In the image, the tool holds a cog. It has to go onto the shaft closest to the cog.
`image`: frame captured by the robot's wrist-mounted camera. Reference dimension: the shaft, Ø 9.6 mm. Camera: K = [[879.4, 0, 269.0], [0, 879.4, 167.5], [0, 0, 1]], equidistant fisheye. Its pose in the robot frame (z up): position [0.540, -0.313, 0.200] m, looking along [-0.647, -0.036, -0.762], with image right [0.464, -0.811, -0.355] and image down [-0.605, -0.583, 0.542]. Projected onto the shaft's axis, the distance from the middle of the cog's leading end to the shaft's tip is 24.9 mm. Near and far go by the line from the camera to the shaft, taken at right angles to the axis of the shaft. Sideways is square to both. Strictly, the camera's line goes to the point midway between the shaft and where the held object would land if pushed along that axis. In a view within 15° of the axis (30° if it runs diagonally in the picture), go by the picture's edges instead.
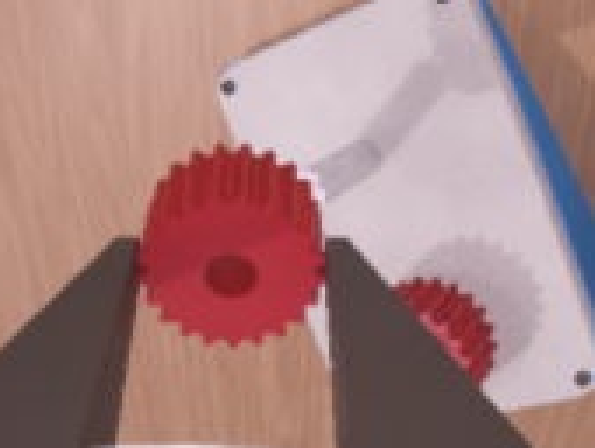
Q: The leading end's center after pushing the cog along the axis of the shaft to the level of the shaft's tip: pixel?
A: (294, 185)
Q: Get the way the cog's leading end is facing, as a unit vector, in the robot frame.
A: [-0.27, 0.25, -0.93]
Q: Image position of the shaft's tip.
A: (307, 190)
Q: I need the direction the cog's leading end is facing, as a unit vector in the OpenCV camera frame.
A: [0.00, -0.49, 0.87]
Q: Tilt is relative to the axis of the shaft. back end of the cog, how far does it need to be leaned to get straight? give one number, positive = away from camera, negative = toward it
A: +19°
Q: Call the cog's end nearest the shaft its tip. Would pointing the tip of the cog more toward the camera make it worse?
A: No
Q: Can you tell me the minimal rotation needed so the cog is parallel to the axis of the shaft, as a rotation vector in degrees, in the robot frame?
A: [-31, -7, 7]
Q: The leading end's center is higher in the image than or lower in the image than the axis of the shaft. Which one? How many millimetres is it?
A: Higher, 2.4 mm
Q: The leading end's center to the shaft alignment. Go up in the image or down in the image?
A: Down
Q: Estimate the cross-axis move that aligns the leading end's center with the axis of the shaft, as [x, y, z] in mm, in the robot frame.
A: [1.7, -3.0, 0.7]
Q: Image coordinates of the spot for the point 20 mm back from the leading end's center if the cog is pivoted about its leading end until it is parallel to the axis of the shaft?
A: (177, 250)
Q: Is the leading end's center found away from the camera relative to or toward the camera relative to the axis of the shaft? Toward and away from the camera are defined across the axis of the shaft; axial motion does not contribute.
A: Away
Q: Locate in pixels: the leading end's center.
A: (234, 218)
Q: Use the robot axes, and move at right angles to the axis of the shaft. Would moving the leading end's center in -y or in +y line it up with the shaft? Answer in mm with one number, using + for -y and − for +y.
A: 3.0
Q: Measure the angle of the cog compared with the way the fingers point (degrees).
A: 0 deg
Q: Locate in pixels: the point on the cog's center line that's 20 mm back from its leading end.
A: (231, 276)
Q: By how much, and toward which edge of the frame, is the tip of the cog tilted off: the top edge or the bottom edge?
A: 27° toward the top edge
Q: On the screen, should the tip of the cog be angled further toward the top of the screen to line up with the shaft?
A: No
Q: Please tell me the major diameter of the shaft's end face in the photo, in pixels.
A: 42 px
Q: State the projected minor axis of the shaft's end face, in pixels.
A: 35 px
